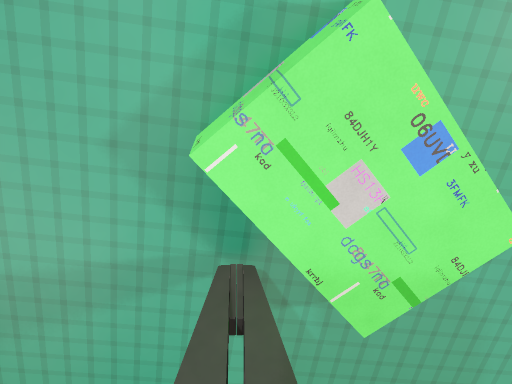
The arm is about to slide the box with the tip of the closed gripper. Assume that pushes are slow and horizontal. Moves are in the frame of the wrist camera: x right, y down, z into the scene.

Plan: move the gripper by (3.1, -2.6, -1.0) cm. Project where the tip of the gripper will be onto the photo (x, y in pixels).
(319, 207)

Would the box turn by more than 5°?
No.
